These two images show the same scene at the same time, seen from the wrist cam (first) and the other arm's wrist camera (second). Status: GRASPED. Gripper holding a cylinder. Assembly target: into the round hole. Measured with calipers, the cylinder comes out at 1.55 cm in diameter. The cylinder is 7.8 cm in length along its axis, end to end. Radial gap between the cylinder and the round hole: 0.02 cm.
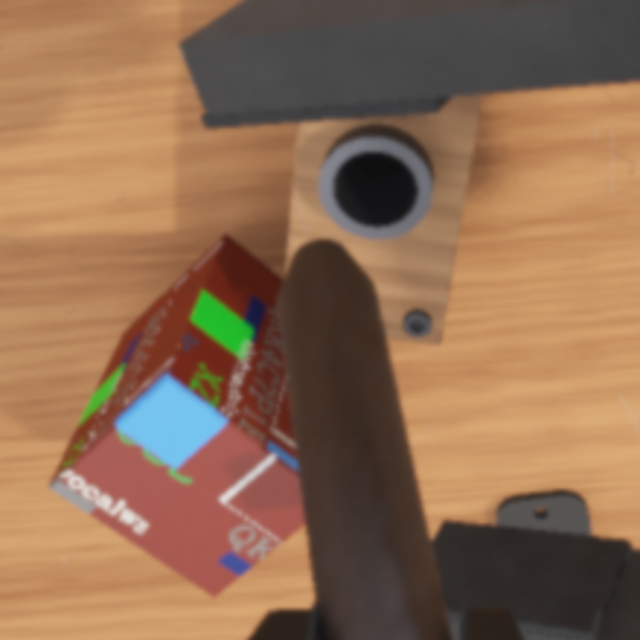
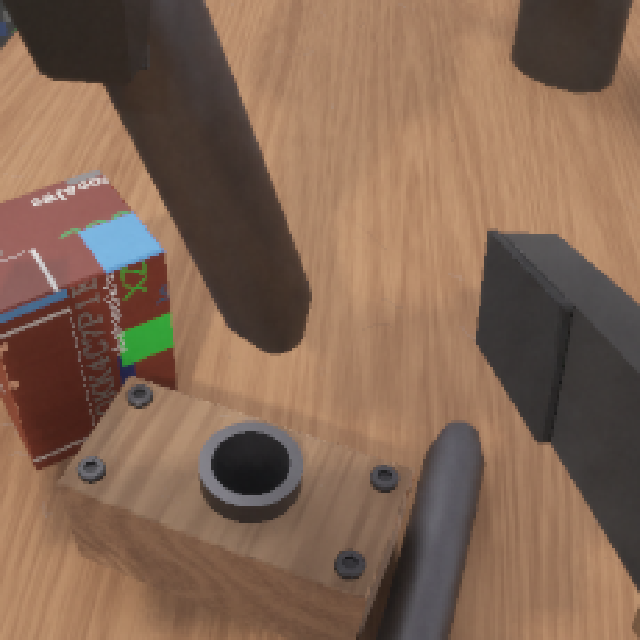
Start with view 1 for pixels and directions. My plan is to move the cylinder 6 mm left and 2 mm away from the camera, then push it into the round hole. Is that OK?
Not yet. That move goes the wrong way. Tilt the cylinder's rear end 15.4 degrees left and 9.5 degrees towards the camera, pivoting on its leading end. Shift the cylinder 6 mm right and 2 mm away from the camera. Then slide it straight in.
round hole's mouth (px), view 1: (375, 189)
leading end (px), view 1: (320, 260)
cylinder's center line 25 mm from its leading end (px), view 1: (340, 375)
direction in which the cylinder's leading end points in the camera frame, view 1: [-0.22, -0.66, 0.72]
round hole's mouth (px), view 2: (250, 462)
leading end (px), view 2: (279, 332)
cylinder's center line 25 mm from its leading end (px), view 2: (240, 241)
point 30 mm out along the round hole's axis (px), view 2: (251, 362)
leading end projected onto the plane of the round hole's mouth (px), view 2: (274, 444)
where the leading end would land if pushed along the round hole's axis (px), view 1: (343, 172)

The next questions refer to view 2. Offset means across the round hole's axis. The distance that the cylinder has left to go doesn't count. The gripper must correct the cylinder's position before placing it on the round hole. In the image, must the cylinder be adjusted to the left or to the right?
To the left
